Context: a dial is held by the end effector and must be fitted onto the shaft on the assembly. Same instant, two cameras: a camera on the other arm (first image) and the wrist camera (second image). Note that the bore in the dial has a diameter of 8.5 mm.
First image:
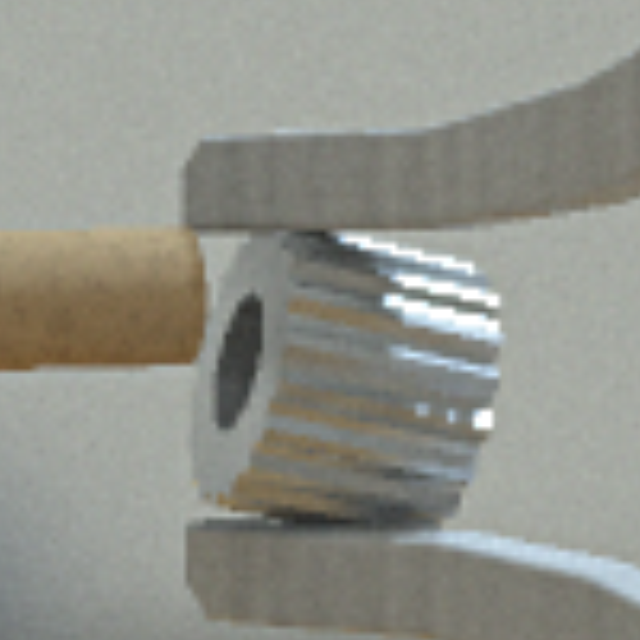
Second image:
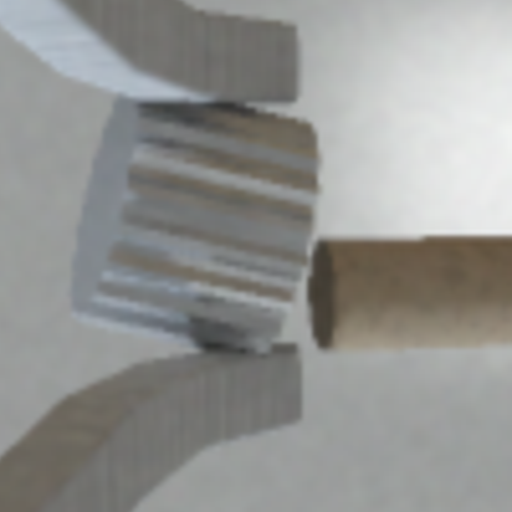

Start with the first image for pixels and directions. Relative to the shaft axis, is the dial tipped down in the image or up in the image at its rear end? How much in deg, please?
13° down
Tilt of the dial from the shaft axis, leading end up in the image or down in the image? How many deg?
13° up
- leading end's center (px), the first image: (238, 361)
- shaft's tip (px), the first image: (187, 296)
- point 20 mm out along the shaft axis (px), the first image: (500, 289)
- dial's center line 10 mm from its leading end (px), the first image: (391, 395)
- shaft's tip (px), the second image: (321, 295)
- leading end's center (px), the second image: (280, 241)
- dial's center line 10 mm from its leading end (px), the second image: (146, 210)
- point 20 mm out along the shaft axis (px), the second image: (46, 301)
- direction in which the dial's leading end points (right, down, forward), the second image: [0.91, 0.23, 0.34]
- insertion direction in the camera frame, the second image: [0.94, -0.01, 0.35]
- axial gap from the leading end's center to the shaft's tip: 3.0 mm
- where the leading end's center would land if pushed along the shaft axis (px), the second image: (321, 240)
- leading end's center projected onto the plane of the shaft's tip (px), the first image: (188, 363)
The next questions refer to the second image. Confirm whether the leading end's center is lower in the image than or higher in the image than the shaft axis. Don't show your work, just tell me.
higher
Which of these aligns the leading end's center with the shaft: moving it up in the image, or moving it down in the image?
down
